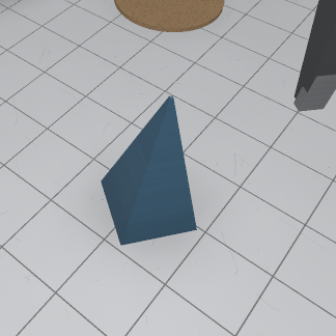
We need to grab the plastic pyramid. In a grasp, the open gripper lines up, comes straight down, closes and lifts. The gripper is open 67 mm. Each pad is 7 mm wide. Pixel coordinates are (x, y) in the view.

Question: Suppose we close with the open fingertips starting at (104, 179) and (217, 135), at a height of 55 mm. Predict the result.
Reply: It's held firmly, and lifts cleanly.
